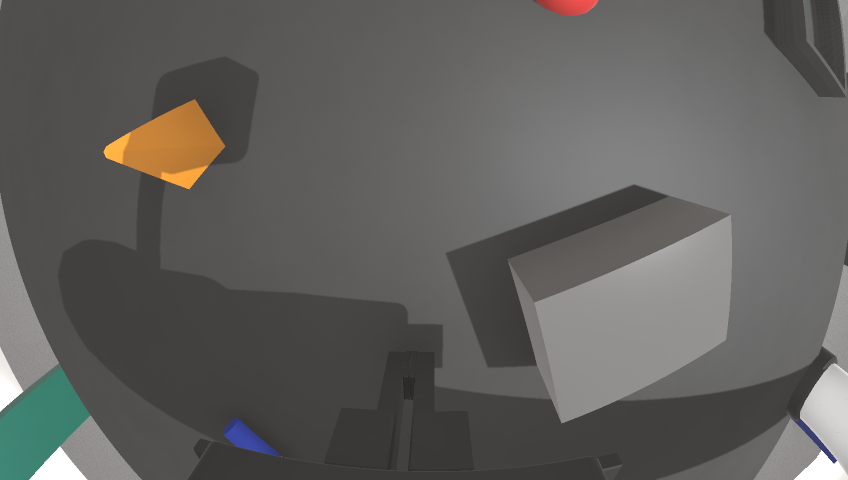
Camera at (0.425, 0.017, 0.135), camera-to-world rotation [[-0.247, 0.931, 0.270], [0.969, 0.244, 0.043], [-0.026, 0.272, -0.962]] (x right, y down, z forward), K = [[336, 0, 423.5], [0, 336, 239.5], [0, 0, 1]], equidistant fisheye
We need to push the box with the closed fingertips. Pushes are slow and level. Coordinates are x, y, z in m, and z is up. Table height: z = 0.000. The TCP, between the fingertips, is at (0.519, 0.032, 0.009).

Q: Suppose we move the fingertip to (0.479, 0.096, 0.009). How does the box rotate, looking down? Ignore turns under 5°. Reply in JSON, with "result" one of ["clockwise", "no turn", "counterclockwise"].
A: {"result": "no turn"}
